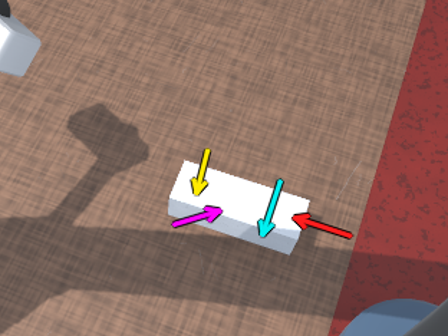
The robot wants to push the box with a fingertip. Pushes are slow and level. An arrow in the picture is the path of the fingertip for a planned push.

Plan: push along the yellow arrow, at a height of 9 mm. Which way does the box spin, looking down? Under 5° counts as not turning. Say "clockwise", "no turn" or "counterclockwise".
counterclockwise
